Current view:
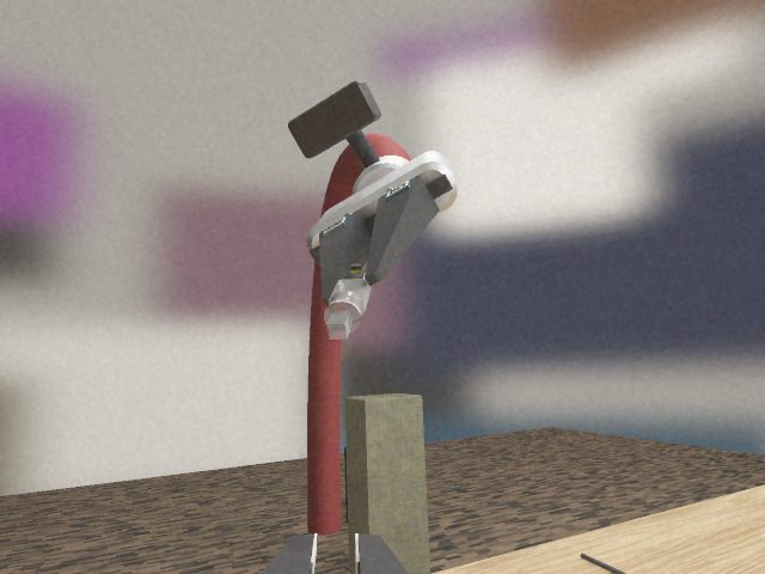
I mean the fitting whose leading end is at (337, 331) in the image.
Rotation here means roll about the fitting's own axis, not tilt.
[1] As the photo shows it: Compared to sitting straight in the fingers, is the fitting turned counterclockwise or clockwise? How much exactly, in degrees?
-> clockwise, 25°
